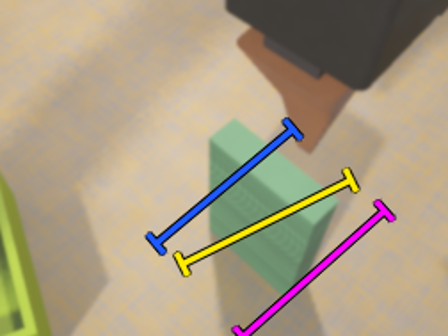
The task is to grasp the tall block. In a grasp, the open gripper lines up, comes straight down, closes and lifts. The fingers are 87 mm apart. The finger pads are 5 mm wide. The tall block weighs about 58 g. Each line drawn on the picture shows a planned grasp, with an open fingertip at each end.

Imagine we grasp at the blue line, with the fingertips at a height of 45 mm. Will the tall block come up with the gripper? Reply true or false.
true
